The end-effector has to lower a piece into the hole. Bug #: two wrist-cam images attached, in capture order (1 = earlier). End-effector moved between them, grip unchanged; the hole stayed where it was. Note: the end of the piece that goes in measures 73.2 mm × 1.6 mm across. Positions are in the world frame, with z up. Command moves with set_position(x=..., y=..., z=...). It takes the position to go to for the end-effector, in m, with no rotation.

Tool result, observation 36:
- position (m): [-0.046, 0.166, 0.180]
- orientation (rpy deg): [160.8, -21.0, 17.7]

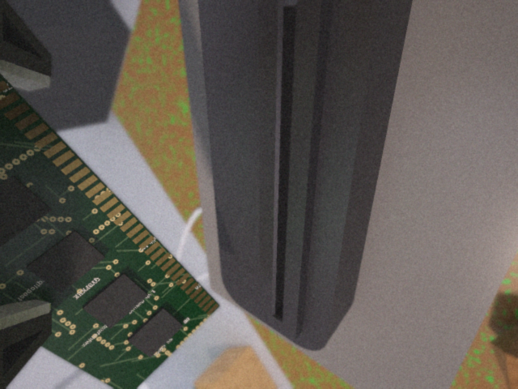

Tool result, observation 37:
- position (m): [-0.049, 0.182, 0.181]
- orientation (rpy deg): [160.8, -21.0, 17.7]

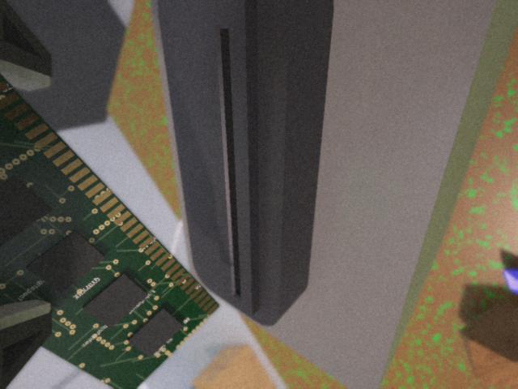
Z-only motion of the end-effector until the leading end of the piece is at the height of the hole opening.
set_position(x=-0.049, y=0.182, z=0.158)
